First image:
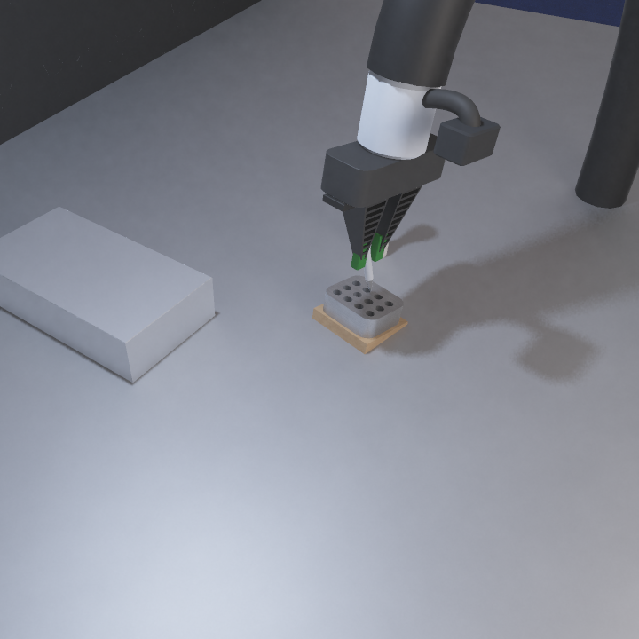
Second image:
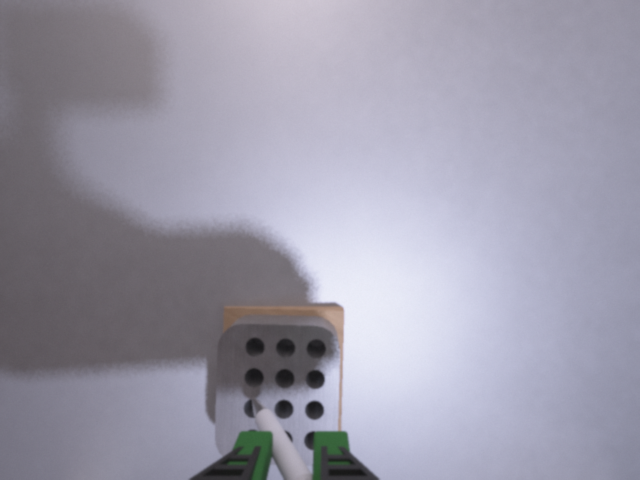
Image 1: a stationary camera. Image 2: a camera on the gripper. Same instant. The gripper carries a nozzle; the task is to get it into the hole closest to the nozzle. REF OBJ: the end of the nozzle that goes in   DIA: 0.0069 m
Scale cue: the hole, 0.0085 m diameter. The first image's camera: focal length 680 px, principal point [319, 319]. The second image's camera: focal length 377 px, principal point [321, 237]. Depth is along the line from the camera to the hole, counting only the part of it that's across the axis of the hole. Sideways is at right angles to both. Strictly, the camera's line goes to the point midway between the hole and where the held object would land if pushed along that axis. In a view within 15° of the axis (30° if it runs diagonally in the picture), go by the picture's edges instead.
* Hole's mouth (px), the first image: [367, 290]
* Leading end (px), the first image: [370, 291]
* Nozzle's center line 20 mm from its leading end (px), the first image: [369, 277]
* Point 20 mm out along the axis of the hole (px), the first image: [371, 271]
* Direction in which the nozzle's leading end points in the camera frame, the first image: [0.13, 0.60, 0.79]
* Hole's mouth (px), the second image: [253, 408]
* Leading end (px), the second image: [253, 398]
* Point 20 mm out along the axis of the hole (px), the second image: [243, 432]
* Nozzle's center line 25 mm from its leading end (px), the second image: [267, 424]
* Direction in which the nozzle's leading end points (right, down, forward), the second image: [-0.39, 0.01, 0.92]
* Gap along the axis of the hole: 0.4 mm
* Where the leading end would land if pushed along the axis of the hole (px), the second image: [253, 398]
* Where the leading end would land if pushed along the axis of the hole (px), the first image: [370, 292]
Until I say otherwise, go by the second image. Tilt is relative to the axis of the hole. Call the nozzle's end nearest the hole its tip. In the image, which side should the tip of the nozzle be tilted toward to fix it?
Right
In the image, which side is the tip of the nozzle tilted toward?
Left
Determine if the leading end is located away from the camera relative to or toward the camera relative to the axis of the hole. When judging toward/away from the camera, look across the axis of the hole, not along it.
Toward
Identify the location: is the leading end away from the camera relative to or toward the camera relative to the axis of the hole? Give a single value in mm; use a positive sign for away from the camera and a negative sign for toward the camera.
-4.0
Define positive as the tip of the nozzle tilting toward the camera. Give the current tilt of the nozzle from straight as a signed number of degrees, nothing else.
-9
